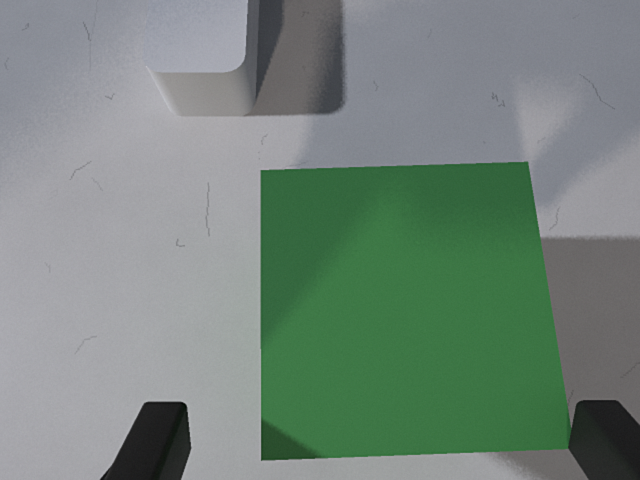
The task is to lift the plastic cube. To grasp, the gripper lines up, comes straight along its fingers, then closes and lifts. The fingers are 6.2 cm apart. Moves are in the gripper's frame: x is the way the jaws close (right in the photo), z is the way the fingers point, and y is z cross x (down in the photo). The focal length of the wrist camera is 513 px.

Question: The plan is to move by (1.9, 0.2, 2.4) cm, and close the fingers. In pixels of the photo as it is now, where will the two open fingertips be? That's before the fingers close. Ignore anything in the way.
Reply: (307, 358) and (603, 358)

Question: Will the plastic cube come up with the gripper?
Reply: No
